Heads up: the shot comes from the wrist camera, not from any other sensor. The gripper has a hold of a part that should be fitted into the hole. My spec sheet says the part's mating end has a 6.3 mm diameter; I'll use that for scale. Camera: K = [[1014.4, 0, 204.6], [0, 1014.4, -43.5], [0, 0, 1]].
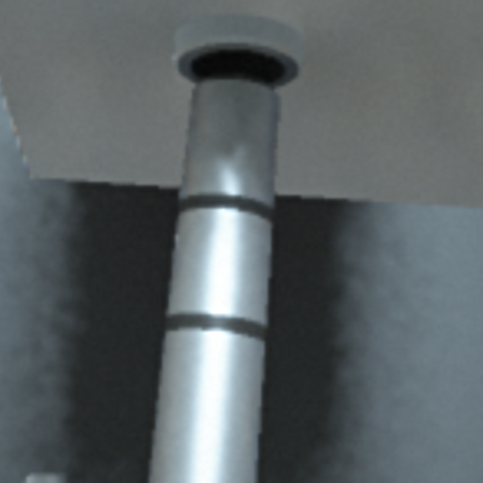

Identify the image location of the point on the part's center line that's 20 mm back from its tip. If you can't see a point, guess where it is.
(211, 381)
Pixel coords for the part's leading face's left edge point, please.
(206, 82)
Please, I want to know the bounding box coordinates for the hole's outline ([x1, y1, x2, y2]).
[189, 48, 286, 86]
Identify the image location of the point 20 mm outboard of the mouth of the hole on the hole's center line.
(224, 374)
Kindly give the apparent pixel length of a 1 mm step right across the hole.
14.3
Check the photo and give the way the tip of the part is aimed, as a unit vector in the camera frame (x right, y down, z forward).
[0.10, -0.86, 0.49]
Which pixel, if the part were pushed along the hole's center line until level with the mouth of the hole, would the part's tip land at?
(237, 81)
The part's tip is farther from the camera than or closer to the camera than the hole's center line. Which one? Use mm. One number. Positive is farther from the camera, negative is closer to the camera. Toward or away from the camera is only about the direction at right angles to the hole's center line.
2
